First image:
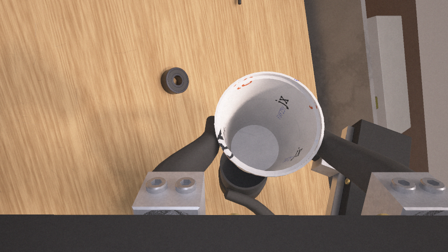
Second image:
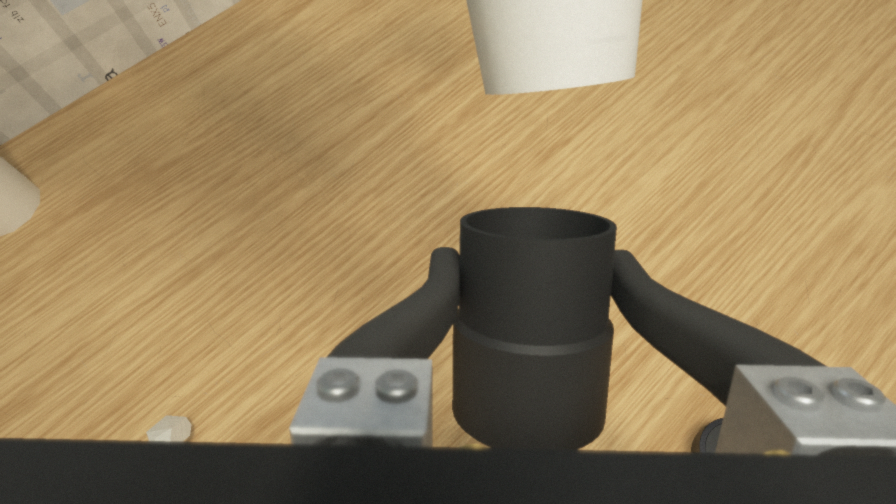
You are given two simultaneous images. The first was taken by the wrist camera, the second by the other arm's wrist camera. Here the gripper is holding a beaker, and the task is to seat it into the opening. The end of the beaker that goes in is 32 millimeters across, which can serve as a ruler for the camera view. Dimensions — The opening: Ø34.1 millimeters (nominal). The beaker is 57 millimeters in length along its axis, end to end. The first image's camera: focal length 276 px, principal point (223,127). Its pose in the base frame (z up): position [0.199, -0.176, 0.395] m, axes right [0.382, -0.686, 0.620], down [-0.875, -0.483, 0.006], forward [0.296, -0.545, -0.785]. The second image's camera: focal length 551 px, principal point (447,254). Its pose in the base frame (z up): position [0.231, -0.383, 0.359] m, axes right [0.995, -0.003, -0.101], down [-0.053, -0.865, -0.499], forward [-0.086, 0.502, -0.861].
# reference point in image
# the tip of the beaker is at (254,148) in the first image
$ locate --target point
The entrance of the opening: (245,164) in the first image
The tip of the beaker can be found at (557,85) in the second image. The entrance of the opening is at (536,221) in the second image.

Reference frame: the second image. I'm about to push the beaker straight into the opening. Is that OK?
Not yet. Swing the beaker's tail end 7 degrees right and 4 degrees away from the camera, pivoting on its tip. Move the beaker 3.1 mm left and 2.7 mm away from the camera. Then push it straight in.
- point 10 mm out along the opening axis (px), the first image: (246,160)
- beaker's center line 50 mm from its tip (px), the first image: (266,125)
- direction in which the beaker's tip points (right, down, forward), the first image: [0.00, 0.28, 0.96]
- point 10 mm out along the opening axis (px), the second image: (538,180)
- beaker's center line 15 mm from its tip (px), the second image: (553,11)
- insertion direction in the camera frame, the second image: [0.00, 0.96, 0.27]
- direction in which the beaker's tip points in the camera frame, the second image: [0.12, 0.94, 0.32]
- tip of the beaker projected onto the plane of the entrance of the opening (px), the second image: (549,224)
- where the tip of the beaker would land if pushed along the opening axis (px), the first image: (250,162)

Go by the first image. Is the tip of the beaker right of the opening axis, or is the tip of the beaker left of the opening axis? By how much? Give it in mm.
right, 3.3 mm
